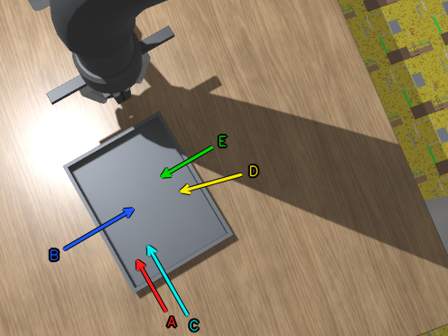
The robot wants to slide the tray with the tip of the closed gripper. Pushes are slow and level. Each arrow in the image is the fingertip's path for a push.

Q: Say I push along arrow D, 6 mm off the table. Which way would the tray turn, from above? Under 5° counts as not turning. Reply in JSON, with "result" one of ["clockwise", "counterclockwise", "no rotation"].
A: {"result": "no rotation"}
